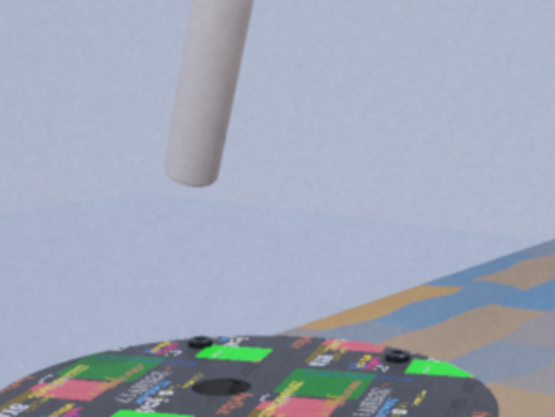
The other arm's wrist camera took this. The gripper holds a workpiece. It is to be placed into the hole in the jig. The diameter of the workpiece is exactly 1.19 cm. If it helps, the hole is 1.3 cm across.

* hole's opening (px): [221, 387]
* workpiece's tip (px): [190, 175]
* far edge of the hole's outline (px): [221, 378]
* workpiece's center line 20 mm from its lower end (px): [206, 89]
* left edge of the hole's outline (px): [191, 388]
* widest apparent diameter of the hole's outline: 60 px
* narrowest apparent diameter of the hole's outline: 18 px
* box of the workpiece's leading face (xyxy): [165, 163, 214, 187]
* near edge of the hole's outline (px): [222, 396]
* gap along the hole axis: 45.4 mm
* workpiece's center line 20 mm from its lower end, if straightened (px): [187, 80]
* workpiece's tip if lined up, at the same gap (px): [216, 180]
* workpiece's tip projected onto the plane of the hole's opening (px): [196, 376]

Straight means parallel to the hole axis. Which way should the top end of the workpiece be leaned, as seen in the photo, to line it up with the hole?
Left

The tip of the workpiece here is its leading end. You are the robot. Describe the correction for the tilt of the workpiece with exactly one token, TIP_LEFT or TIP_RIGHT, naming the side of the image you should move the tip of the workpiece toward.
TIP_RIGHT

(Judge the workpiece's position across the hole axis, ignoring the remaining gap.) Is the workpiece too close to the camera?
No.

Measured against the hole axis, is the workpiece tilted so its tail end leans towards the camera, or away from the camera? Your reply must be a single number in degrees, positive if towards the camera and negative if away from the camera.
19.8

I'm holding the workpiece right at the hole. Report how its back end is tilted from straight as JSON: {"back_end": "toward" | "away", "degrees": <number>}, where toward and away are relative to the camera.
{"back_end": "toward", "degrees": 19.8}

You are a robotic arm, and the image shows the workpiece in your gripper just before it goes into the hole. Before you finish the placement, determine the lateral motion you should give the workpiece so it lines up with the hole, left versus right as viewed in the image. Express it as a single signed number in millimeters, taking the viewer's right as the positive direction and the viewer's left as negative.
+5.4 mm

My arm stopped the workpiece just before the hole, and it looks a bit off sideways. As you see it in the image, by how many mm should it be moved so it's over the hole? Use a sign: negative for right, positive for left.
-5.4 mm
